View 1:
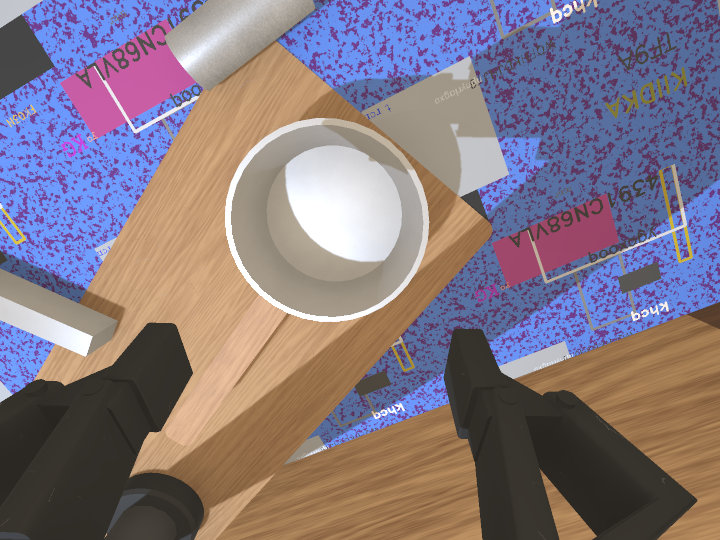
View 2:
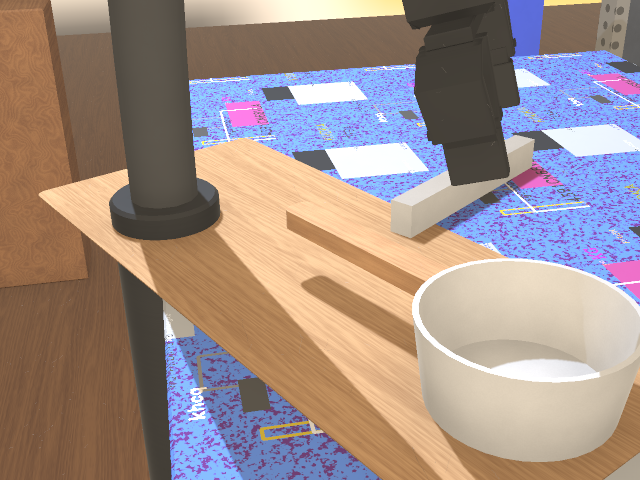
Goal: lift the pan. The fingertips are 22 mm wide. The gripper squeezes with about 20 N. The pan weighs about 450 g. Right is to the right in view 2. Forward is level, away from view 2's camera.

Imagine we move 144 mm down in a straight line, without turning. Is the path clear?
No
